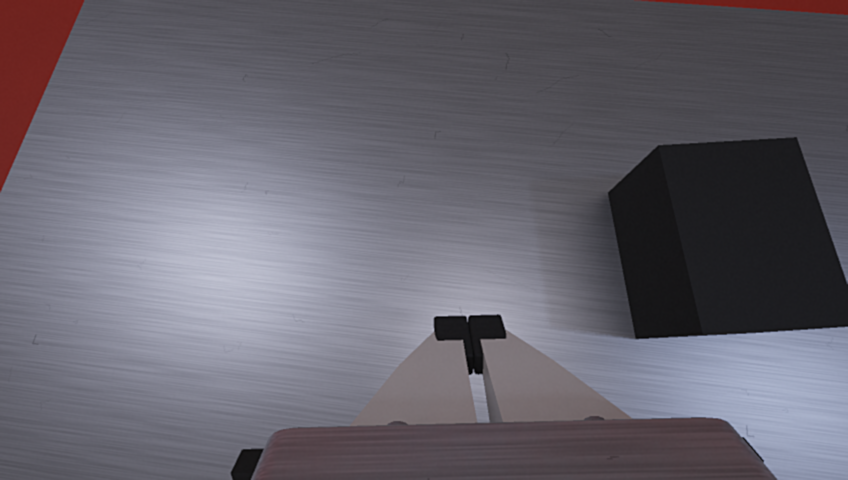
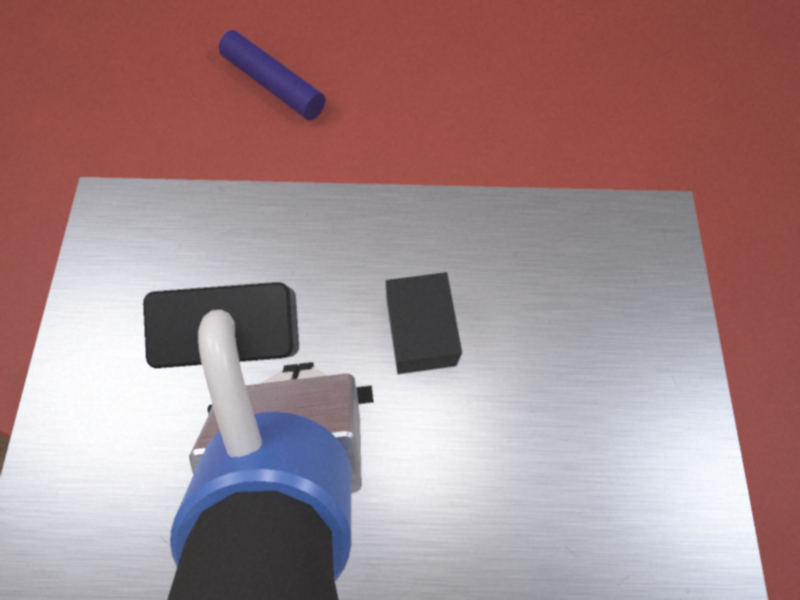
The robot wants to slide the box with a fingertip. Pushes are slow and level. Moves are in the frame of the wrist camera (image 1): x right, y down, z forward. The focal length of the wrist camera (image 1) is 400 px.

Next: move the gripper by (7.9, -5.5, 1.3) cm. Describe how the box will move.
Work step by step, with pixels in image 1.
The push goes from (467, 324) to (697, 152).
In image 1, it goes mostly right.
The center of mass is at (709, 246). Projected to the push's height, it's at (740, 234).
The push's line passes above the center of mass.
Pushing right, above the center of mass, turns it clockwise.
Answer: It slides, and turns clockwise by about 40° (seen from above).
